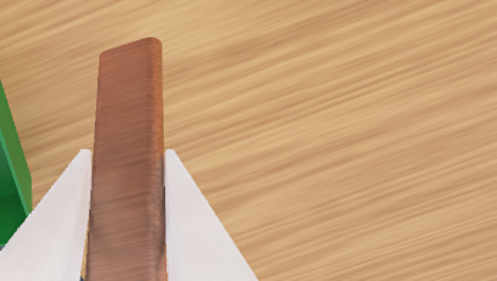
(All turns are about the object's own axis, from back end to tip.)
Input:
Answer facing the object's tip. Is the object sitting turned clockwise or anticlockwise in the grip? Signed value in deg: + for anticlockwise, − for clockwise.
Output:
-23

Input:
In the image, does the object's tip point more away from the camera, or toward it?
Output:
away

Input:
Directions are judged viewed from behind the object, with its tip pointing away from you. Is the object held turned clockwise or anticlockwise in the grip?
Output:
anticlockwise
